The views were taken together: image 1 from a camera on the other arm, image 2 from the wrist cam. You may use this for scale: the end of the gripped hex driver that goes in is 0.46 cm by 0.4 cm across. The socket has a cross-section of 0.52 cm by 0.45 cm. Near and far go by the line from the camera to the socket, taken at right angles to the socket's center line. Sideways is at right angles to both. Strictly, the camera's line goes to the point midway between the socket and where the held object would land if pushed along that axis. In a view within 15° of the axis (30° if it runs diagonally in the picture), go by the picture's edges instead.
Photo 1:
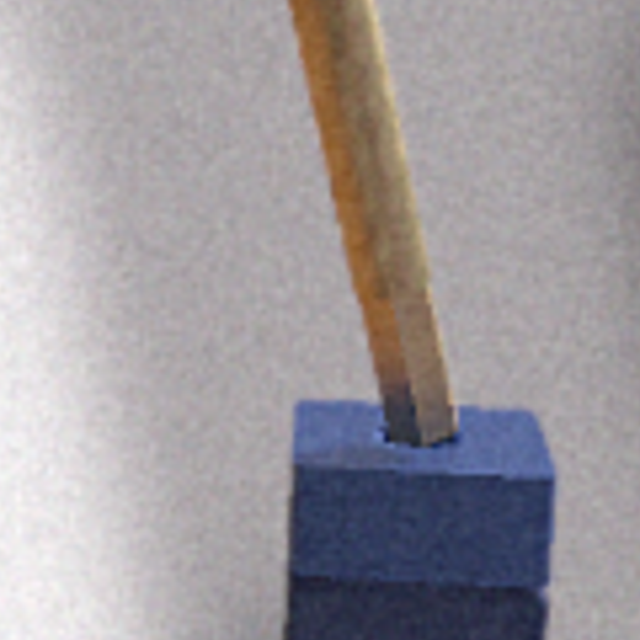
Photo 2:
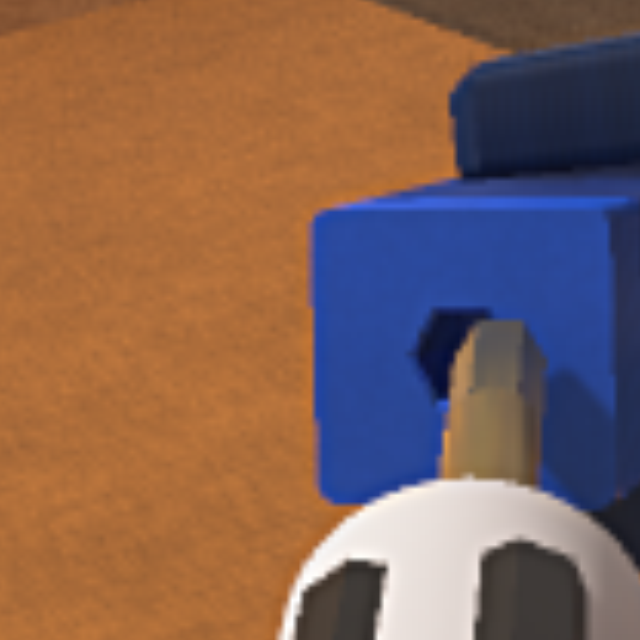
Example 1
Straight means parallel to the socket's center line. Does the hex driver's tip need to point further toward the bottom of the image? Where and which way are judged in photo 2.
Yes
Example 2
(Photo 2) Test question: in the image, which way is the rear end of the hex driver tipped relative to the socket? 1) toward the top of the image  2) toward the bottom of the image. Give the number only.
2
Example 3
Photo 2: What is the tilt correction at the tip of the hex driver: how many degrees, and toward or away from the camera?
8.0° toward the camera
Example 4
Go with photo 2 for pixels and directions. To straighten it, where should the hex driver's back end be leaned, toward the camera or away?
It should be leaned away from the camera.
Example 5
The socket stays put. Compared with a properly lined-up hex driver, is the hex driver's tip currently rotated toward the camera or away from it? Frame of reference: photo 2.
The tip is rotated 8.0° away from the camera.
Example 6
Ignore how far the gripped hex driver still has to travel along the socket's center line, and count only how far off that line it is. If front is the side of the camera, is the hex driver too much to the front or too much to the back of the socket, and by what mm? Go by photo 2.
Too much to the front, 2.3 mm.
